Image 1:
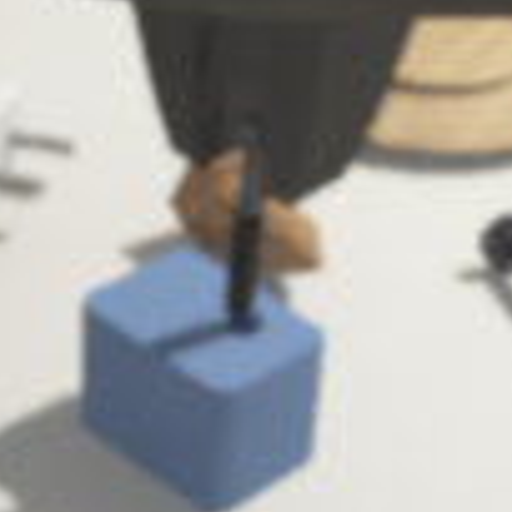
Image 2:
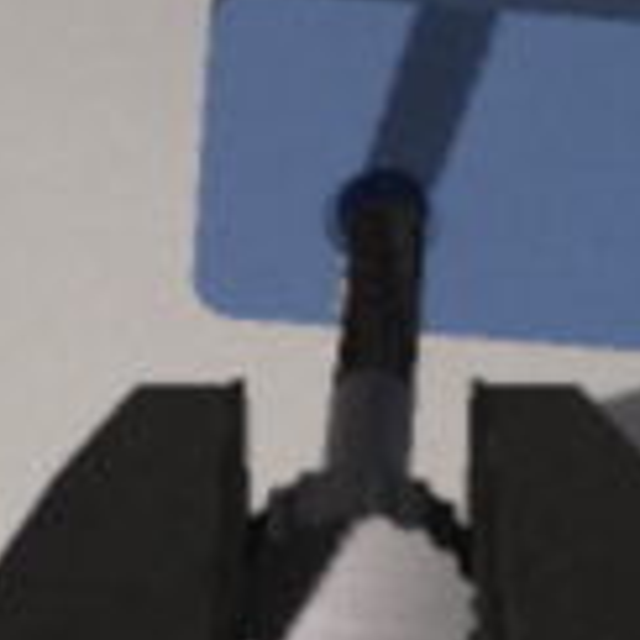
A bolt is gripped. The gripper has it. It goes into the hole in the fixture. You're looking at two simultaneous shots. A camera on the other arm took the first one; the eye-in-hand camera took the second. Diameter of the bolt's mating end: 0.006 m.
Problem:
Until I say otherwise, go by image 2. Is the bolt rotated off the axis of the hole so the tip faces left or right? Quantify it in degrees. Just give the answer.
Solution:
3° right
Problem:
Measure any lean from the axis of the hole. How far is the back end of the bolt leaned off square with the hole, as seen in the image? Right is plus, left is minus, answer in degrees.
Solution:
-3°
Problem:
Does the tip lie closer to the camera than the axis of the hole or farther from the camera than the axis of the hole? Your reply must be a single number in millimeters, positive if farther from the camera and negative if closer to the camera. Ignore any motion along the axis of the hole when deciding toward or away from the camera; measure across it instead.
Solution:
-0.6
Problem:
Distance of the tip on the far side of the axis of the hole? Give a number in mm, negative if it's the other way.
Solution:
-0.6
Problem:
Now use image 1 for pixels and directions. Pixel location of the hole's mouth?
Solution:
[240, 322]
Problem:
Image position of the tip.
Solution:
[238, 309]
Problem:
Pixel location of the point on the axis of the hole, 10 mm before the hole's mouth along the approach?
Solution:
[243, 277]
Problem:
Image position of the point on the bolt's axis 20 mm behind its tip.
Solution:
[249, 220]
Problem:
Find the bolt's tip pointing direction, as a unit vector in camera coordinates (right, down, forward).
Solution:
[-0.14, 0.85, 0.51]
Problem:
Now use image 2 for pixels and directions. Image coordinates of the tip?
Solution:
[387, 230]
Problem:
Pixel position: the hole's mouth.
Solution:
[383, 217]
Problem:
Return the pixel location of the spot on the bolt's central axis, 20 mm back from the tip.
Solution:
[374, 379]
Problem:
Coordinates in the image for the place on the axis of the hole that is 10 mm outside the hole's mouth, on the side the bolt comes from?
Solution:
[384, 285]
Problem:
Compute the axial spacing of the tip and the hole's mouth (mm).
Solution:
3.1
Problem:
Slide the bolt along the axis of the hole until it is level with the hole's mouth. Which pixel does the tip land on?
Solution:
[386, 210]
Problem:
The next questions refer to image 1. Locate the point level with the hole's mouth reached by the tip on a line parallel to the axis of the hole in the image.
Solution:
[237, 322]
